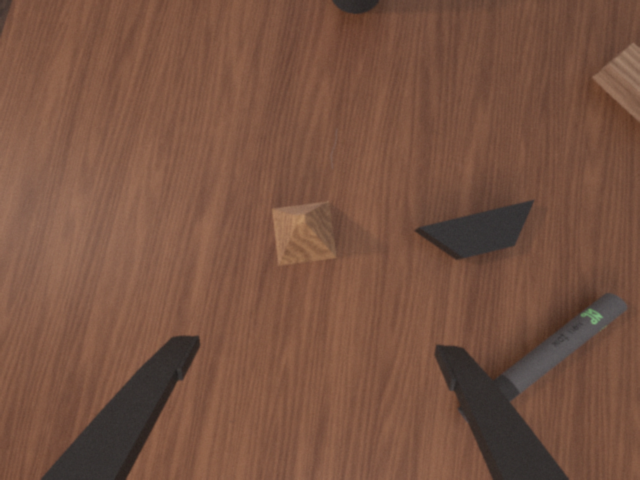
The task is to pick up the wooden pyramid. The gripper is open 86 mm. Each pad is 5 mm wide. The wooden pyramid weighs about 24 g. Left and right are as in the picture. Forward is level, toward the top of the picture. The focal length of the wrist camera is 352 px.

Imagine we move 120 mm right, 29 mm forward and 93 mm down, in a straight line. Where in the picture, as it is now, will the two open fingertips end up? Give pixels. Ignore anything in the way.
[439, 274] and [573, 279]

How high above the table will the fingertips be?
43 mm

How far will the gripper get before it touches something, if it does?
All the way

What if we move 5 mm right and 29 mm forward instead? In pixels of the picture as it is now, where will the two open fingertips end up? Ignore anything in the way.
[216, 260] and [443, 269]

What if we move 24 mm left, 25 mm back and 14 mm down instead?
[147, 400] and [365, 408]

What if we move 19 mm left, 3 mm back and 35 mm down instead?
[184, 336] and [370, 342]
